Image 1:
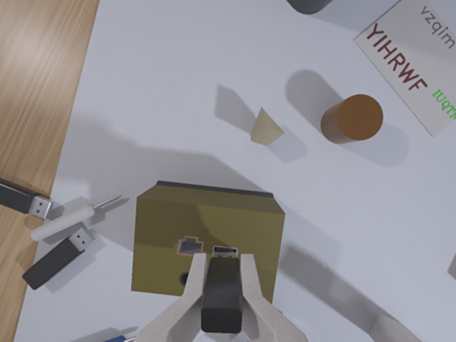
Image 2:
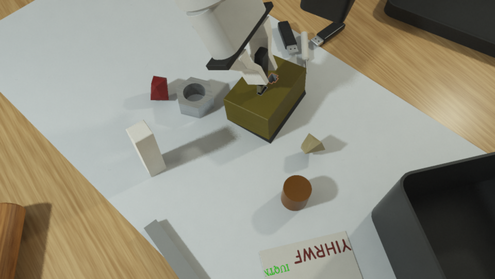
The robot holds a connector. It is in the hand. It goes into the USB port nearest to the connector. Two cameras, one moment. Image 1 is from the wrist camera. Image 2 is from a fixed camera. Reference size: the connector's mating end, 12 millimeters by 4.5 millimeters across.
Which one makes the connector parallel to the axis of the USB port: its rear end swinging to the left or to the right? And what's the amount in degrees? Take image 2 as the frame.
3° left
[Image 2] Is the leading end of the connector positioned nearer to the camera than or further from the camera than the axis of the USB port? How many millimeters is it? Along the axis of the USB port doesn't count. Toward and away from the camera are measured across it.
0.4 mm further
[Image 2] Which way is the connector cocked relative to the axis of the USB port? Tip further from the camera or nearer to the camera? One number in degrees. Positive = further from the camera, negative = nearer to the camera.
1
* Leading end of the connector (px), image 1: [225, 256]
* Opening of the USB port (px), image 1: [225, 252]
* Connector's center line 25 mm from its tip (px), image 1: [223, 279]
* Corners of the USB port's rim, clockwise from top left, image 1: [214, 246], [237, 249], [235, 257], [213, 255]
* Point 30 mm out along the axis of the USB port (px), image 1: [224, 283]
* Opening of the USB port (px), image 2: [262, 90]
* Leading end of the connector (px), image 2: [261, 88]
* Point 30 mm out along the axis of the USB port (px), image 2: [260, 70]
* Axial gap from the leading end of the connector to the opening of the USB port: 2.8 mm
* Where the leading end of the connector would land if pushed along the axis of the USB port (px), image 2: [261, 90]
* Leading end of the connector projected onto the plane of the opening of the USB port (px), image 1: [225, 253]
